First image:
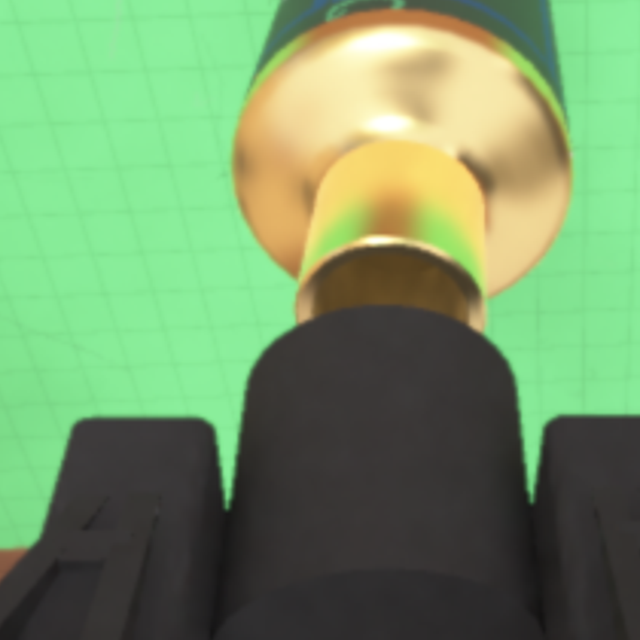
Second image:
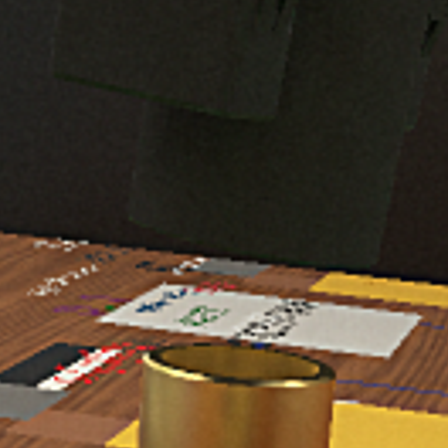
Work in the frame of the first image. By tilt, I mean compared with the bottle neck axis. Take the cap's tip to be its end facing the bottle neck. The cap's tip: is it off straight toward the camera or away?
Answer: Toward, by 5°.
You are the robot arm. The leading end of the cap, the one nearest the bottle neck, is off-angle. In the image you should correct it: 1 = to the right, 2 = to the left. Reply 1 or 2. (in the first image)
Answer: 1
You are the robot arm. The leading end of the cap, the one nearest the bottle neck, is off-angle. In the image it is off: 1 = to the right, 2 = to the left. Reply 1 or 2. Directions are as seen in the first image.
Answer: 2
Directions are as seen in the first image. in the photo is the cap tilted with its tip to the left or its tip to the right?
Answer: left
